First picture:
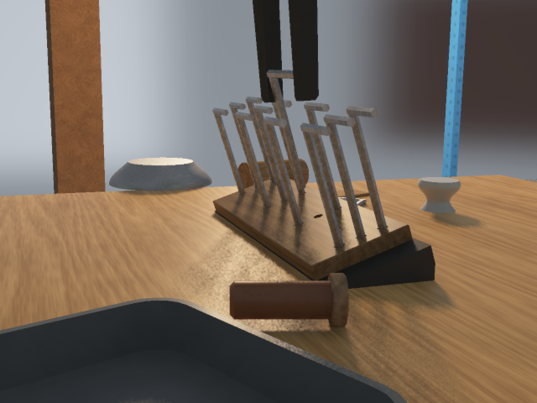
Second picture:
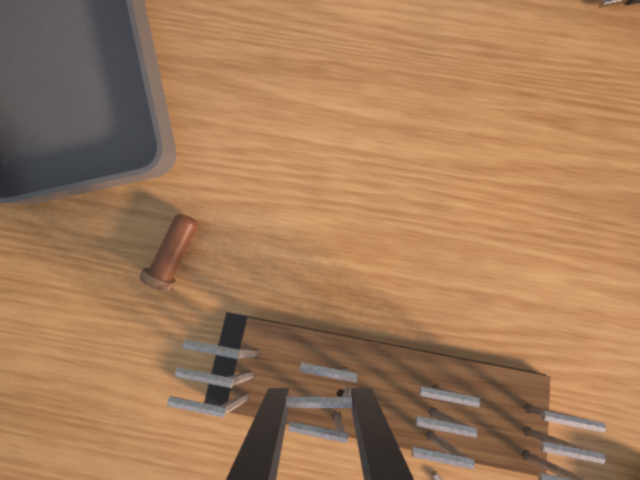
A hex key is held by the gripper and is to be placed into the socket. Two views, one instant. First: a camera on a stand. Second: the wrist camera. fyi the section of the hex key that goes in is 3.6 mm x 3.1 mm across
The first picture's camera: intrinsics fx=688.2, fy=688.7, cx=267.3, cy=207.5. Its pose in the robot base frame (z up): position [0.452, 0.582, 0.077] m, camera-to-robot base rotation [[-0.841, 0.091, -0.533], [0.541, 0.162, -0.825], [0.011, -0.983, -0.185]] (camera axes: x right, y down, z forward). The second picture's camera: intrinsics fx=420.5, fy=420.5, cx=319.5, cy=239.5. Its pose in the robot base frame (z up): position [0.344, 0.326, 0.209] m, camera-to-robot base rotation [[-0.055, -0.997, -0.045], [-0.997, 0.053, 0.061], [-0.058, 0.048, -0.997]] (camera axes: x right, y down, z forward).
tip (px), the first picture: (302, 188)
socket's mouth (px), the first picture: (318, 216)
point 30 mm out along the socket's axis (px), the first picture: (300, 155)
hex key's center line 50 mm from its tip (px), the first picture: (274, 83)
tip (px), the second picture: (348, 390)
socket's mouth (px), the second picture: (340, 393)
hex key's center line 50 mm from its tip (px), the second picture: (346, 401)
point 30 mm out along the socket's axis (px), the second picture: (344, 400)
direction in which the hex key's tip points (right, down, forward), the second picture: [0.08, 0.28, 0.96]
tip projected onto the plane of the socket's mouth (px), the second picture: (346, 388)
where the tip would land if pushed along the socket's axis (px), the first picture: (310, 217)
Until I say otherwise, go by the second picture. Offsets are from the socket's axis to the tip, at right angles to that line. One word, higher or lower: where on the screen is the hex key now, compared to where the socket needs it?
higher
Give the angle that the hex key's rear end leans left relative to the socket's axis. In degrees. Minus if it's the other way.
5
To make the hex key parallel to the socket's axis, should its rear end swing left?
no
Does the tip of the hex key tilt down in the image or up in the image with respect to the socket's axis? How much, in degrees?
down, 1 deg
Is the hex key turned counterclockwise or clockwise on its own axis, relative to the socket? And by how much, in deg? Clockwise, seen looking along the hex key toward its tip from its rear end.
Unclear from this view: somewhere between 6 deg counterclockwise and 37 deg counterclockwise. A closer look or another angle would help.
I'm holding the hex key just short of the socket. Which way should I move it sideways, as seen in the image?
Left.
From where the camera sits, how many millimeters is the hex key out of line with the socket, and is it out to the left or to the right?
2.8 mm, to the right
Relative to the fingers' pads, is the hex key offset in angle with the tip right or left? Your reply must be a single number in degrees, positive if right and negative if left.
5
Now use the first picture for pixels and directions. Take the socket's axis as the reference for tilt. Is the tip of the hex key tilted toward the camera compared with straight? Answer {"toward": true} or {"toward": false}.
{"toward": false}
